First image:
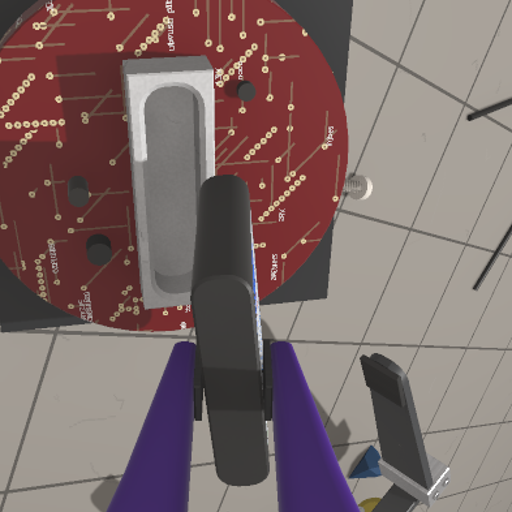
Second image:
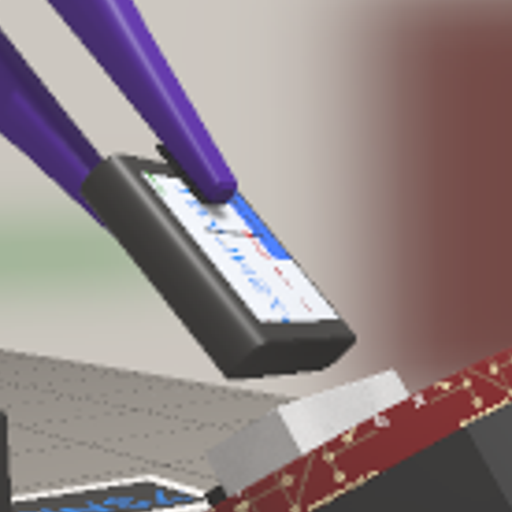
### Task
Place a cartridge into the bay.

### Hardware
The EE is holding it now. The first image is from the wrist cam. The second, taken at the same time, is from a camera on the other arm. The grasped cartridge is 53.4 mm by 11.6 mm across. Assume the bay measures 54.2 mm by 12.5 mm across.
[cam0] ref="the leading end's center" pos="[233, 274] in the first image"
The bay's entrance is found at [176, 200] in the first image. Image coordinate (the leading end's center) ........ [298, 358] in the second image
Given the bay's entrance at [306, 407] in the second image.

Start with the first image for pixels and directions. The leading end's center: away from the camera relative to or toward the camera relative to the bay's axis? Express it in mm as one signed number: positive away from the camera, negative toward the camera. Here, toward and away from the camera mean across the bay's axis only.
+20.5
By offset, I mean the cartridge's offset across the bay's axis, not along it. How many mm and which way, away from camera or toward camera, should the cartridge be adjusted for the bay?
20.5 mm toward the camera.
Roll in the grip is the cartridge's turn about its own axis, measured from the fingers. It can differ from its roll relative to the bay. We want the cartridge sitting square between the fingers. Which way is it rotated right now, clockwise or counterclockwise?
Right now it's rotated counterclockwise, by 5°.
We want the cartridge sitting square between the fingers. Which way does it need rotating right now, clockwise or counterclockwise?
It needs rotating clockwise, by 5°.
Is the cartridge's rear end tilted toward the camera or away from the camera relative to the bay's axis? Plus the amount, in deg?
toward, 4 degrees
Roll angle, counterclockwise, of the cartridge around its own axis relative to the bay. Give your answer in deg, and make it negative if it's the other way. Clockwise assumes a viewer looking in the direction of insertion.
+5
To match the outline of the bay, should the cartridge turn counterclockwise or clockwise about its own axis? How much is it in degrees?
clockwise, 5 degrees
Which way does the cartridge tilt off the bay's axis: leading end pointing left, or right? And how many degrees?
right, 10 degrees
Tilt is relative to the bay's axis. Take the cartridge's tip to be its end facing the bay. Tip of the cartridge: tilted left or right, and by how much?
Right by 10°
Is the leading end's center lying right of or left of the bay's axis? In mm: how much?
right, 7.3 mm
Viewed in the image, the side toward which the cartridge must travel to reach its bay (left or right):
Left
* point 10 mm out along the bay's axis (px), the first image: [182, 219]
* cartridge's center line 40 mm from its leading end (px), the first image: [233, 371]
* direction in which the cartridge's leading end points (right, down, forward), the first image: [0.00, -0.57, 0.82]
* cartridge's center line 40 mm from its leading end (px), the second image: [178, 209]
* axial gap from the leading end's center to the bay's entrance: 7.4 mm
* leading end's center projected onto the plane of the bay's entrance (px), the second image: [316, 390]
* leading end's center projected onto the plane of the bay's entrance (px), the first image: [227, 260]
